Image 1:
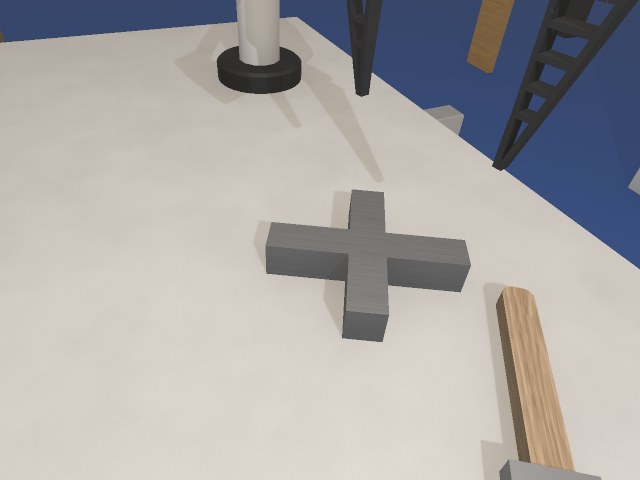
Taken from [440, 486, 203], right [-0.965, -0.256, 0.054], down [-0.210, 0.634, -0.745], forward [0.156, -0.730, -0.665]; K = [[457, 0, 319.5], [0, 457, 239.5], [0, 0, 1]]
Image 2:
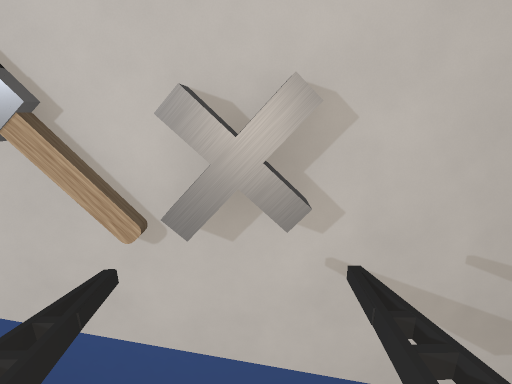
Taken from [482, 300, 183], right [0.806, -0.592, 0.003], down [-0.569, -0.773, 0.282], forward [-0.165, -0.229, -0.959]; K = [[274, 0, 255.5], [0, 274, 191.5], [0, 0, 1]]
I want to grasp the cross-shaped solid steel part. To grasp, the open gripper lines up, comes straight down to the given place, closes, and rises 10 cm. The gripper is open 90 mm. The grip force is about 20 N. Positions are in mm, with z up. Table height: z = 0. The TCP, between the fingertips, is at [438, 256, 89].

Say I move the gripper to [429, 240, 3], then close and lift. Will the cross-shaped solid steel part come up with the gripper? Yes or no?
No

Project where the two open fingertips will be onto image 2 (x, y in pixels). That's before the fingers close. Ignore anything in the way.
[182, 228] and [308, 226]

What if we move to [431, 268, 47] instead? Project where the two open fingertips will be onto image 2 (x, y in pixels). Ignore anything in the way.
[128, 221] and [297, 218]

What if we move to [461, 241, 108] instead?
[172, 303] and [451, 299]

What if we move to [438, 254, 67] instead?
[142, 250] and [333, 247]

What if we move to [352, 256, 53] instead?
[38, 318] and [197, 315]
